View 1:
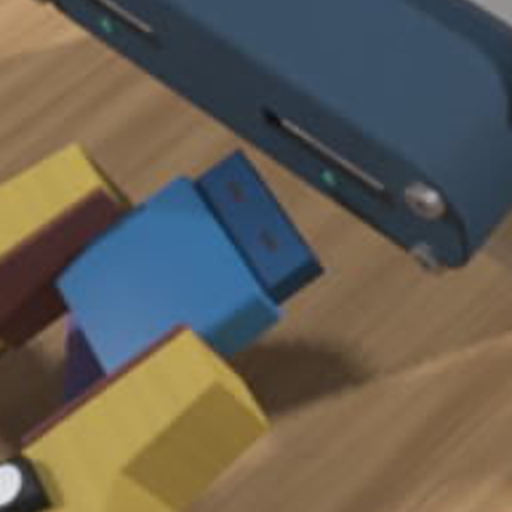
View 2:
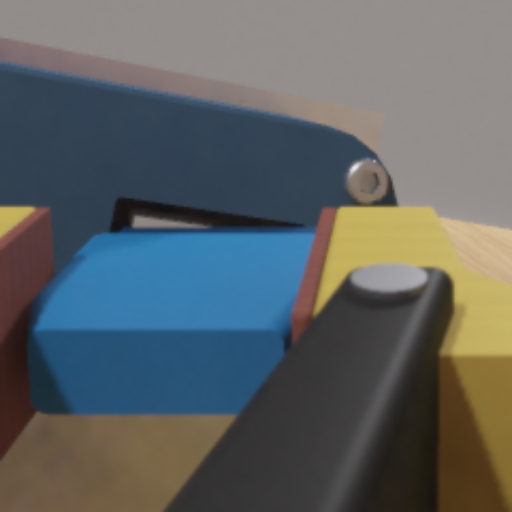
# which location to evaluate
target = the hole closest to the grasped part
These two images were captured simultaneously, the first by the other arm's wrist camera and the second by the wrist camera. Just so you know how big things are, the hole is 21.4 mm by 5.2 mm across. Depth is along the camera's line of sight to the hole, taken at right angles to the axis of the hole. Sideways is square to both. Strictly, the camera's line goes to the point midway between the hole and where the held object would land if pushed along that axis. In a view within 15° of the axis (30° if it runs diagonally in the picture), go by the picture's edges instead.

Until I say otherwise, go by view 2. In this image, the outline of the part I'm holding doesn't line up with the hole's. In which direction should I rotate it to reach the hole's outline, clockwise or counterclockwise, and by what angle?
Clockwise, 13°.

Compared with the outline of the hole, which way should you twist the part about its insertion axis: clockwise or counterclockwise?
Twist it clockwise.

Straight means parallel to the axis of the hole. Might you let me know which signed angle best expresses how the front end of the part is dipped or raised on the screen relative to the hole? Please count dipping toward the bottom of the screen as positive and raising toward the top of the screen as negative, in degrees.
-8°

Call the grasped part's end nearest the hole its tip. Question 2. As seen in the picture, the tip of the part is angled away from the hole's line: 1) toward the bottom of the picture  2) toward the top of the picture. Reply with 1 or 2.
2

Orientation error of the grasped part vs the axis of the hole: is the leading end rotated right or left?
Right

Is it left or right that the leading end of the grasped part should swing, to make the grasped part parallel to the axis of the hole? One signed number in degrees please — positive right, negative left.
-20

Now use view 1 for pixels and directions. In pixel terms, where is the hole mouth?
(327, 158)

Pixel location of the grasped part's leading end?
(281, 208)

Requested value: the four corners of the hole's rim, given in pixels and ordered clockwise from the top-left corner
(261, 104), (392, 193), (395, 212), (265, 124)

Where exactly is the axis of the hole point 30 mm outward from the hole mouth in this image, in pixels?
(167, 336)

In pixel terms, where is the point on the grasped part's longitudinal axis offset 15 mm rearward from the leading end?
(182, 280)

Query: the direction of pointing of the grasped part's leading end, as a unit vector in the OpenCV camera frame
[0.80, -0.59, 0.12]

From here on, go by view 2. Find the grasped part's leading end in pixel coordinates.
(225, 247)

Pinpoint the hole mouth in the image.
(210, 234)

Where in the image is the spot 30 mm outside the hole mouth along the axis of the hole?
(269, 297)

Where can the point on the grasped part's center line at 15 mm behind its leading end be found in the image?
(193, 305)

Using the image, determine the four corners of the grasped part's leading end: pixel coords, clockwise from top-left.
(123, 226), (326, 226), (326, 268), (125, 268)

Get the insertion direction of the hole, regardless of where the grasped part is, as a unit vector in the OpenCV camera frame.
[-0.35, -0.02, 0.94]

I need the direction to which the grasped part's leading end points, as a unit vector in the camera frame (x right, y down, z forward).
[0.00, -0.16, 0.99]

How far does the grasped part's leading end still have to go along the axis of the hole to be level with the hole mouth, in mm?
8.9 mm

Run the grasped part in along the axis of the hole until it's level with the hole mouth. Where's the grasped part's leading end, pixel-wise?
(211, 232)

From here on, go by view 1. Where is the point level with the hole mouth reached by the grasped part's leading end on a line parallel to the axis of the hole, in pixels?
(327, 157)

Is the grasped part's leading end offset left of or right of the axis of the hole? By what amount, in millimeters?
0.1 mm left

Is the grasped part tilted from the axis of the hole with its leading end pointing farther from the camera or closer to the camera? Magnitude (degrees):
19° closer

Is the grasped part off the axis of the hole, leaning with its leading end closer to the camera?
Yes
